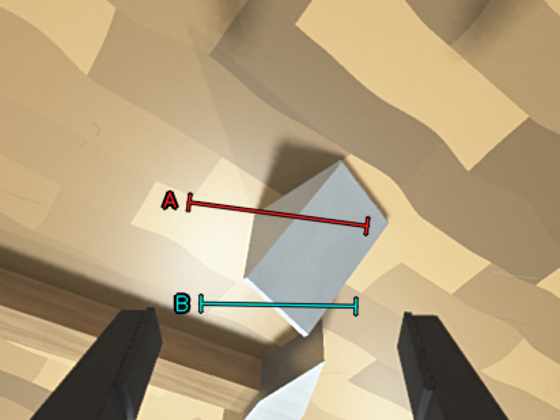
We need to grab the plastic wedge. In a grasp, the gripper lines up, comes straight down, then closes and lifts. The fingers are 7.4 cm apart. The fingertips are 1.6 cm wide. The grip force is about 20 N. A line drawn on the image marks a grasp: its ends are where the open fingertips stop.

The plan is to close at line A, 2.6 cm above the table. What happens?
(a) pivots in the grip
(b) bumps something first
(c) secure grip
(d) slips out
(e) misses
d
